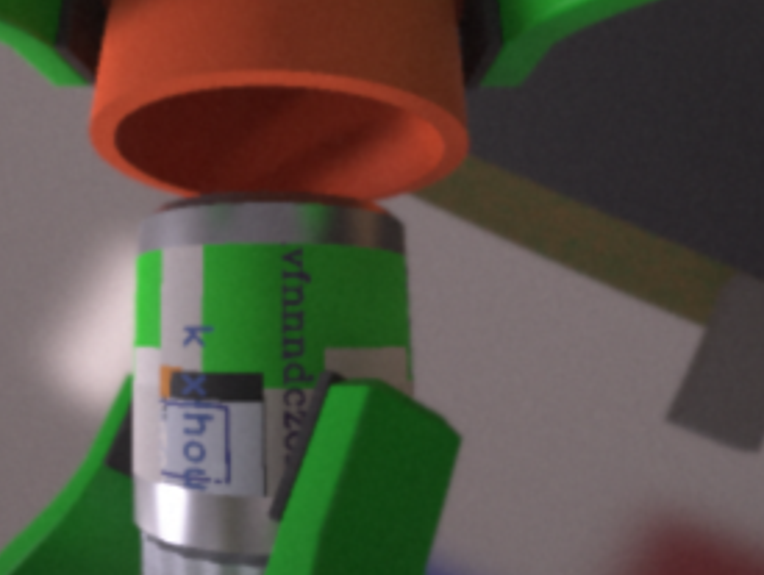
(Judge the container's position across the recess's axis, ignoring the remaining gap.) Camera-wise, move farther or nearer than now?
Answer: Nearer

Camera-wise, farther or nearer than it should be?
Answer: Farther

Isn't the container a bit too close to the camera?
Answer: No

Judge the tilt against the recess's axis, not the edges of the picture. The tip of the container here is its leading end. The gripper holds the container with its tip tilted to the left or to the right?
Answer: The tip is tilted to the left.

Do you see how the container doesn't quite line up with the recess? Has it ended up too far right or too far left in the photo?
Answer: It's ended up too far left.

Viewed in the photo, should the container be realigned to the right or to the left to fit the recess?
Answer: Right

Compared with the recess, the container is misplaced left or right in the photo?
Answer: Left

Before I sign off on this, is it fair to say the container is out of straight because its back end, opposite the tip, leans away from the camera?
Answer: Yes
